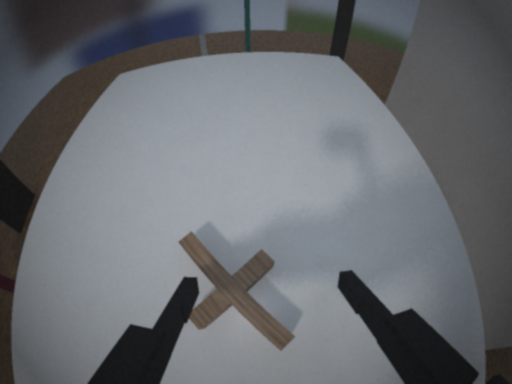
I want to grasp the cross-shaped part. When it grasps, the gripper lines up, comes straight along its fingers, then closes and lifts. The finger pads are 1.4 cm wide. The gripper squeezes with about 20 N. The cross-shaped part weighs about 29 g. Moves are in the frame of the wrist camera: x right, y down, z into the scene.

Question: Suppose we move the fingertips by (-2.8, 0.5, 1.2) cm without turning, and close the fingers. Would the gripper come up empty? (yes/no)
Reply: no

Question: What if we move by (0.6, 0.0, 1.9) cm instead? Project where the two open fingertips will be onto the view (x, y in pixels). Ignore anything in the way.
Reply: (211, 275) and (336, 269)
